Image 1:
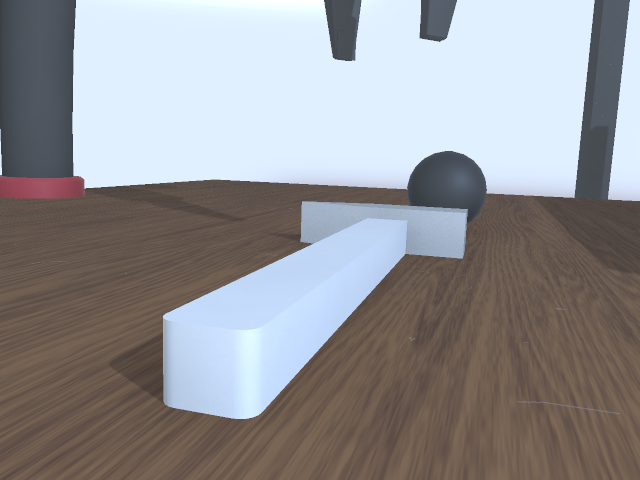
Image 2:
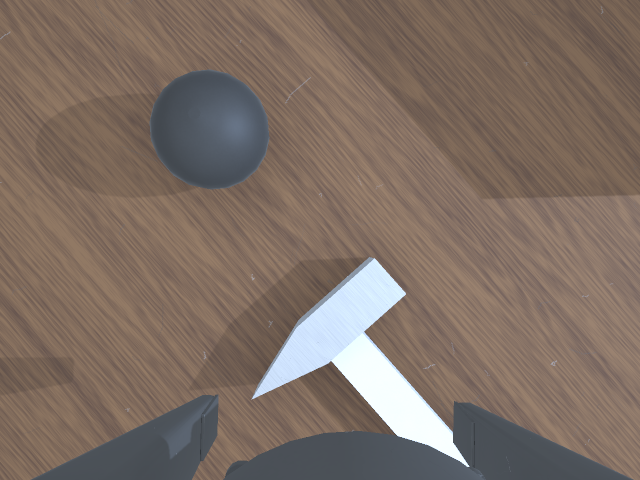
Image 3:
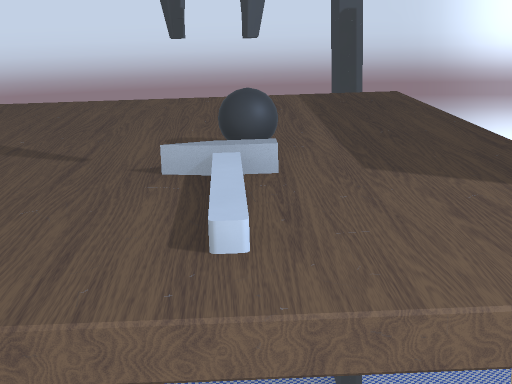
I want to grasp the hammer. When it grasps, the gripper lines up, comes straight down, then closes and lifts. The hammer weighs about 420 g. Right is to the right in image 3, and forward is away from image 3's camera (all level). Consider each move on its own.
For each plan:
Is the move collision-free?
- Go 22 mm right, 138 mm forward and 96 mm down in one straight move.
No.
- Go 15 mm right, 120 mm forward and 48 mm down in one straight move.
Yes.
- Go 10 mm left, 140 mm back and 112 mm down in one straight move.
No.
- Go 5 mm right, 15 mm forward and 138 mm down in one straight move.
No.
